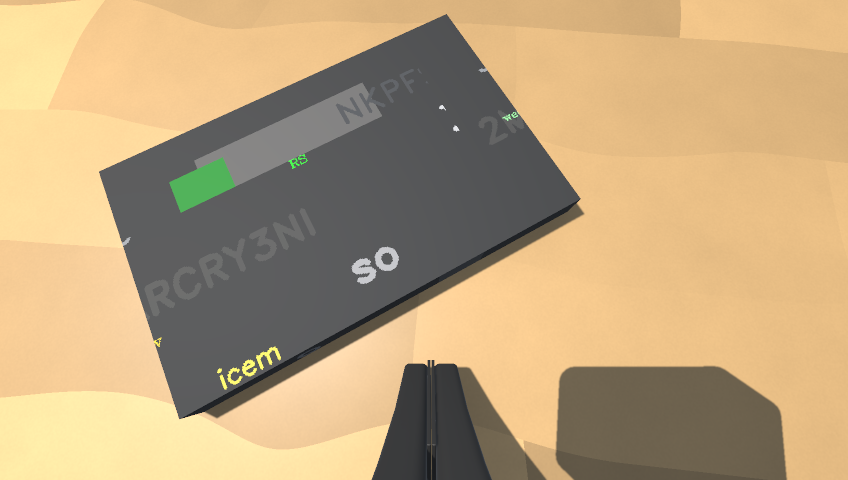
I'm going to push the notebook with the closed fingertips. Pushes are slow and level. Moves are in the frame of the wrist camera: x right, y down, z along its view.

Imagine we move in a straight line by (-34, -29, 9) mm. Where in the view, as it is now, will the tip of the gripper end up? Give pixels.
(326, 281)

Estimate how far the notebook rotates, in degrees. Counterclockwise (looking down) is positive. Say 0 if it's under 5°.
-14
